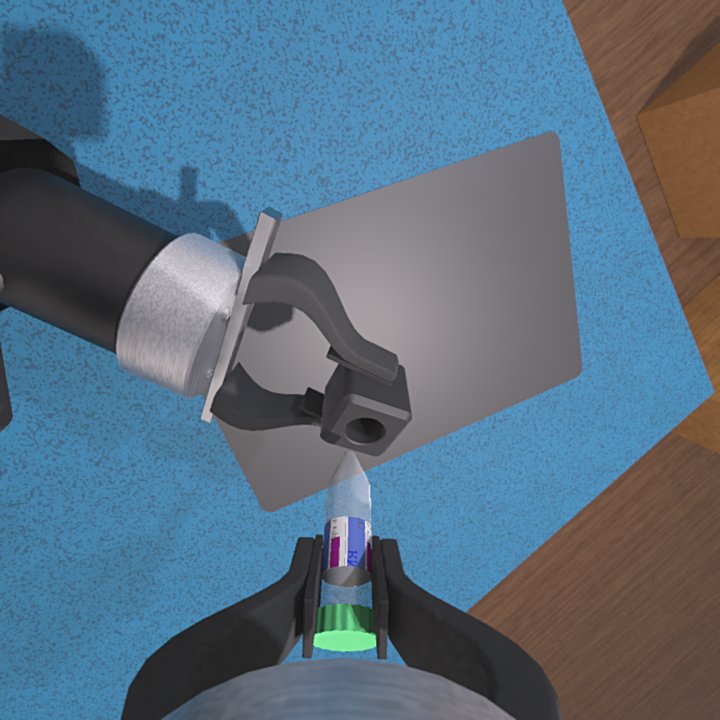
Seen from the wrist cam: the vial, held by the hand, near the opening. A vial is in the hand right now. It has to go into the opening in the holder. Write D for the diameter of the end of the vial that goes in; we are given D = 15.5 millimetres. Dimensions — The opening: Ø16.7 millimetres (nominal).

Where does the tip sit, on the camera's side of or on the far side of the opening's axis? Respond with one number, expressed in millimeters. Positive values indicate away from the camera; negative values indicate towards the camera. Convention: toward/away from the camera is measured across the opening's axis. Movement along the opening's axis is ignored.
1.9
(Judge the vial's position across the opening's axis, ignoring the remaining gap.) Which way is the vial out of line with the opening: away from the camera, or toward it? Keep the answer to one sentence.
It is out of line away from the camera.
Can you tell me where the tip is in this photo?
[349, 454]
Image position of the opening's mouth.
[364, 431]
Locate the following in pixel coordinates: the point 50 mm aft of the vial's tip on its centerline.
[346, 599]
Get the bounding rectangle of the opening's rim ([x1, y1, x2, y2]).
[344, 418, 384, 444]
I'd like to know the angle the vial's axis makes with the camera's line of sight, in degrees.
54 degrees
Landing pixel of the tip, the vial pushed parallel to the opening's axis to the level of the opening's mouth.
[349, 434]
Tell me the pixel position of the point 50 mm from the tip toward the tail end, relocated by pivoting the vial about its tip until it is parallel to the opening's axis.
[346, 599]
